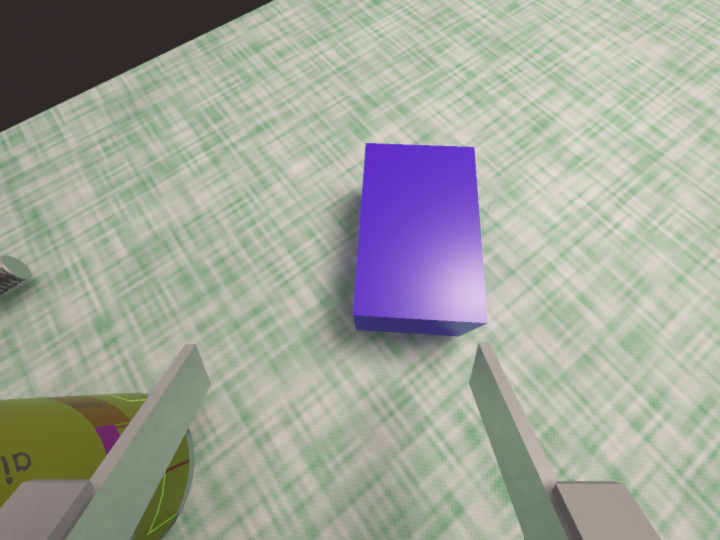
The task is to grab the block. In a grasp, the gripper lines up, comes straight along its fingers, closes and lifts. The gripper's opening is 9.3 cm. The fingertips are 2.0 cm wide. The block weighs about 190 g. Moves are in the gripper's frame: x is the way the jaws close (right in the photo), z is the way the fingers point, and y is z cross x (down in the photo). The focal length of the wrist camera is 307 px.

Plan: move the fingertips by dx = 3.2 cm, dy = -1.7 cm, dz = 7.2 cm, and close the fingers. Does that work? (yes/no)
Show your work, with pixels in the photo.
Open fingertips: [318, 234] and [498, 232]
Their height above the table: 2.7 cm
Way in: clear.
The fingers overlap it by 3.3 cm from their tips.
Width at the pads: 5.8 cm
Once gripped, the pads press on it head-on.
Weight: about 190 g
Center of mass: [413, 241]
The pads can hold that.
Answer: yes

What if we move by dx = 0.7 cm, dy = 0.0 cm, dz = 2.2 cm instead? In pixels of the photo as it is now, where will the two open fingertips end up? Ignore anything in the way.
[246, 321] and [473, 319]

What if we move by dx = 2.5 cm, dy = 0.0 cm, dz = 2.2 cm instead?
[288, 322] and [518, 321]
